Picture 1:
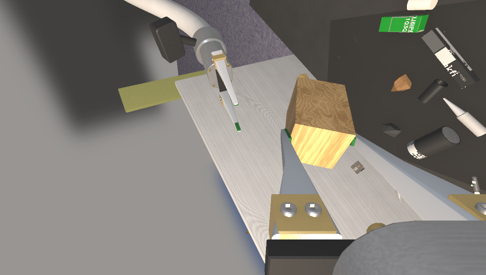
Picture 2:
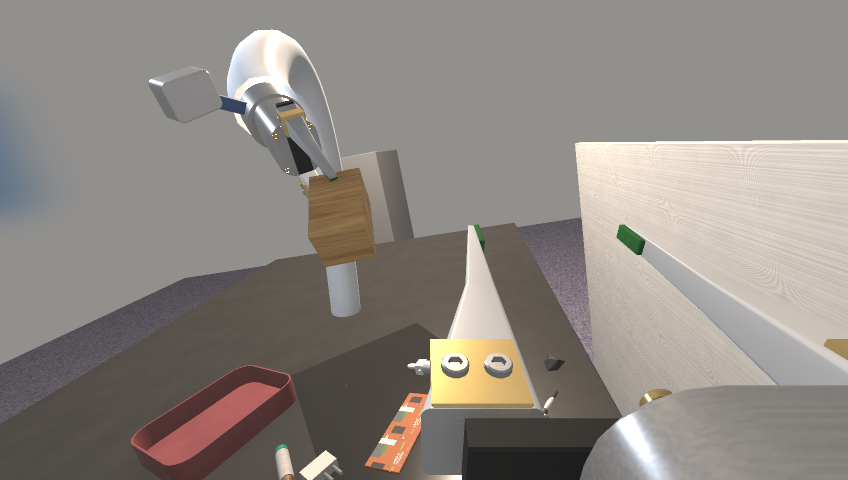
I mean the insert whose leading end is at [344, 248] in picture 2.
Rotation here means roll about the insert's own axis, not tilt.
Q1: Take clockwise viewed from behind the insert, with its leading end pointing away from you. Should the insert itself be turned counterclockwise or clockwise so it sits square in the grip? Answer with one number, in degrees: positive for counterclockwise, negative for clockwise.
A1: 4
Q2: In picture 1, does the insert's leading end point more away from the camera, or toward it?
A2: Away
